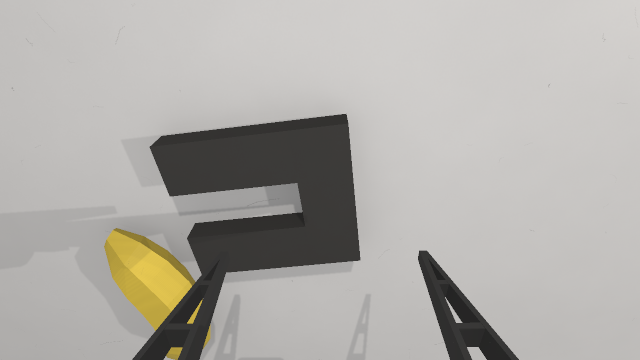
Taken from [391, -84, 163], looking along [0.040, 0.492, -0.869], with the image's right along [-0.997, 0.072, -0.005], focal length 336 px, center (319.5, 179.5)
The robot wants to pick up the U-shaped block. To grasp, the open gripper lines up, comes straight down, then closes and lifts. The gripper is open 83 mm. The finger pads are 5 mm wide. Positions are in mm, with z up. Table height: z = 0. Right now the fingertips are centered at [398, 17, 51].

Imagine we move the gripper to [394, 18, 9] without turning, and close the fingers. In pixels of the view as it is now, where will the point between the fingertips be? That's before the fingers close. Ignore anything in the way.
[330, 202]

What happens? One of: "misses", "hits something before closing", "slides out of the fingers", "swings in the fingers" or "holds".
holds

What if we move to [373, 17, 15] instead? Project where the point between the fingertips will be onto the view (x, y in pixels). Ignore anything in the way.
[370, 206]

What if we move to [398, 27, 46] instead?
[324, 263]

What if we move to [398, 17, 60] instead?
[323, 268]

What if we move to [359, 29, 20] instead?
[398, 227]

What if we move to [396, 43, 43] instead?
[330, 283]

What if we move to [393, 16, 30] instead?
[333, 223]
